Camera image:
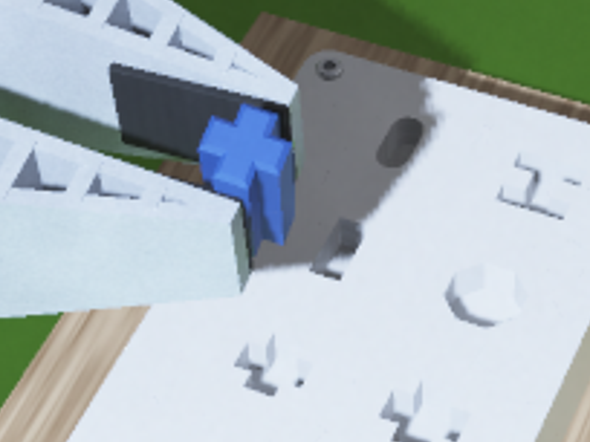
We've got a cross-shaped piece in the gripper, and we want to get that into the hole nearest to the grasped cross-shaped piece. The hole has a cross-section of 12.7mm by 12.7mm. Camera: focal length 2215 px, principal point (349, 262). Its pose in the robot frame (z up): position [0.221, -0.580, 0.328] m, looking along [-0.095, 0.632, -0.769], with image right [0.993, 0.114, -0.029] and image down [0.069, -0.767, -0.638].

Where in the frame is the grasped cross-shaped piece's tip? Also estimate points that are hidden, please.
(252, 219)
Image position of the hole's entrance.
(273, 364)
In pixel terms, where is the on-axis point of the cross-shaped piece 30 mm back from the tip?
(245, 146)
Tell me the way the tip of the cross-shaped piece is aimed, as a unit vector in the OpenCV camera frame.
[-0.01, 0.33, 0.94]
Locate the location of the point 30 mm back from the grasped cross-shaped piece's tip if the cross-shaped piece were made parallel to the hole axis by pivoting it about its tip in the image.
(239, 85)
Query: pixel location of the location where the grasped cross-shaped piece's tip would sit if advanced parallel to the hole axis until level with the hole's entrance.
(266, 367)
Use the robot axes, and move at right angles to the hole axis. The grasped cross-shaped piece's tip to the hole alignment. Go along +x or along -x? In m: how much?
+x, 0.0011 m
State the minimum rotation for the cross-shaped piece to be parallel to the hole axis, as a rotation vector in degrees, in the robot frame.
[-20, -4, 0]
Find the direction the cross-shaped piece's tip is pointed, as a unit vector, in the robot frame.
[-0.07, 0.34, -0.94]
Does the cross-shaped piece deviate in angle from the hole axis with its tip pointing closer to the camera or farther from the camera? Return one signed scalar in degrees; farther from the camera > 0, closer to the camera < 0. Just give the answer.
20
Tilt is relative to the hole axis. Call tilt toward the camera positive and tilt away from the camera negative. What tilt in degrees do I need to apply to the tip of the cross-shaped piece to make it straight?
+20°
